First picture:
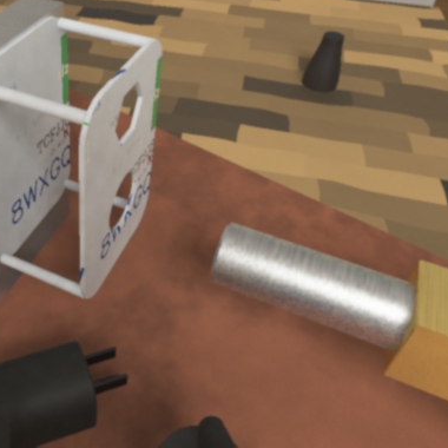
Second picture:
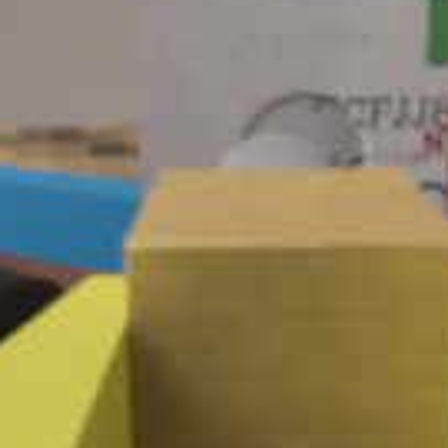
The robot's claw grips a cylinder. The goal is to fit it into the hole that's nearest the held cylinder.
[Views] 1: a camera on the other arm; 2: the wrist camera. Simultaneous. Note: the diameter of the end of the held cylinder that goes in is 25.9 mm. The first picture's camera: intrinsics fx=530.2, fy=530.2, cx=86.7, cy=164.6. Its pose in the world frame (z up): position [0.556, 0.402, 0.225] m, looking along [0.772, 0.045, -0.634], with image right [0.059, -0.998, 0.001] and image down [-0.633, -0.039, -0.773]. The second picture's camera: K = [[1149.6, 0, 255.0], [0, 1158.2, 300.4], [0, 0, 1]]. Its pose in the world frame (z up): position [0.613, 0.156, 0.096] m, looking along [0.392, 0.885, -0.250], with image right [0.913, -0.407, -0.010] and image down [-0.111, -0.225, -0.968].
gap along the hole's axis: 47 mm
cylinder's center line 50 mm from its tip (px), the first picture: (347, 297)
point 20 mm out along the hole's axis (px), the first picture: (165, 216)
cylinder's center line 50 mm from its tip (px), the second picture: (280, 254)
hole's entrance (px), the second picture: (305, 161)
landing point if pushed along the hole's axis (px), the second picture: (272, 165)
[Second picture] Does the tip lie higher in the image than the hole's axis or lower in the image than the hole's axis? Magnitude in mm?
lower, 1 mm
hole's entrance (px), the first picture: (124, 201)
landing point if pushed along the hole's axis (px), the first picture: (116, 213)
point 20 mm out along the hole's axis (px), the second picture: (309, 173)
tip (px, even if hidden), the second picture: (275, 199)
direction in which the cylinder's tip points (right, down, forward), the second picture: [0.00, -0.25, 0.97]
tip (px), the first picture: (219, 250)
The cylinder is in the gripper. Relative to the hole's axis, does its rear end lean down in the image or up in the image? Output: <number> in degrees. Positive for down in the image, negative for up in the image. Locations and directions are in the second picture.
0.0
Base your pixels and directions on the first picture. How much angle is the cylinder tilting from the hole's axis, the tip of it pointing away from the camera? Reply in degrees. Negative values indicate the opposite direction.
0.0
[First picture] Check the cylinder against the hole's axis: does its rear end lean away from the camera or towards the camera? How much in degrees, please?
0.0°
